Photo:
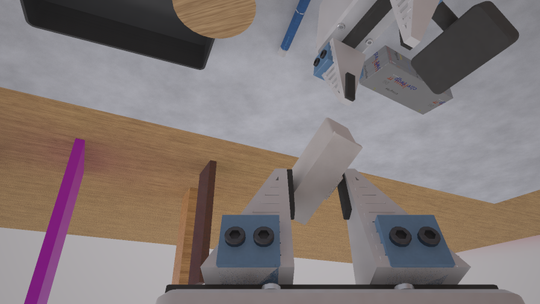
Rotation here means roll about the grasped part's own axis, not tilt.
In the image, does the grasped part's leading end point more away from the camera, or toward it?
Away
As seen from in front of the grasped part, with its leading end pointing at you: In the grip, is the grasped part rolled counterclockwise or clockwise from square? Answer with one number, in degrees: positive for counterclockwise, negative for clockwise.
+29
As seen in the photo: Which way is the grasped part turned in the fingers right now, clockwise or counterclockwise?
Clockwise
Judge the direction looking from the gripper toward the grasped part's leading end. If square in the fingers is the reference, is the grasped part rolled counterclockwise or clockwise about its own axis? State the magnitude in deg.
29° clockwise
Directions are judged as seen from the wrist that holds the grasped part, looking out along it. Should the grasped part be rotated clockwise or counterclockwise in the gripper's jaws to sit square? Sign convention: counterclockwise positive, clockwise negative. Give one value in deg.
+29
